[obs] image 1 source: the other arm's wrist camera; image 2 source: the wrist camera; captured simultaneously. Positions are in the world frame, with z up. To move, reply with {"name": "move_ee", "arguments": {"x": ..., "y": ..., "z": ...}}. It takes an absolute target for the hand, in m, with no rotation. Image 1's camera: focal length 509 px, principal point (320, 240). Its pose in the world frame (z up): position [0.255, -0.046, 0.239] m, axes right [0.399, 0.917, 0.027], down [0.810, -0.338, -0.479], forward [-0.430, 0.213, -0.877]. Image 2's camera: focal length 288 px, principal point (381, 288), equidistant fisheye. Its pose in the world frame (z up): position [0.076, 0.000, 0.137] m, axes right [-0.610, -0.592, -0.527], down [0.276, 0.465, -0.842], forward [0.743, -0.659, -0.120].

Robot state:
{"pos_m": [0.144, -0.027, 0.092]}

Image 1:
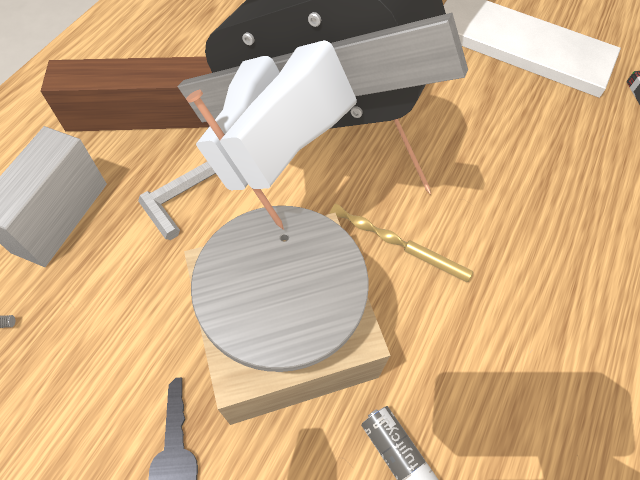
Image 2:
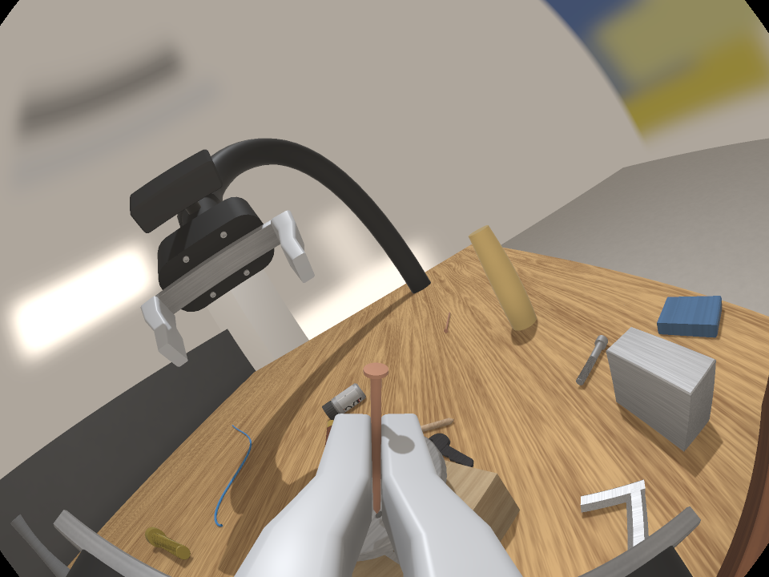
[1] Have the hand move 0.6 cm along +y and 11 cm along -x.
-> {"name": "move_ee", "arguments": {"x": 0.034, "y": -0.021, "z": 0.092}}
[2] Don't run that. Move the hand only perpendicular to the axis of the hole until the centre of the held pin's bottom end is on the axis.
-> {"name": "move_ee", "arguments": {"x": 0.146, "y": -0.028, "z": 0.092}}
